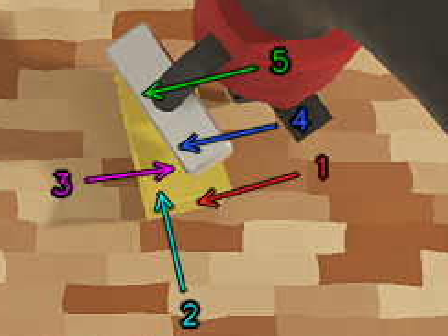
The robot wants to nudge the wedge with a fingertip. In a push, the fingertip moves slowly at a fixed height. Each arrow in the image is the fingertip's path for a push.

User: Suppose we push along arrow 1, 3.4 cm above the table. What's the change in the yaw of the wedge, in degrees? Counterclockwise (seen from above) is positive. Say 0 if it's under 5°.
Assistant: -20
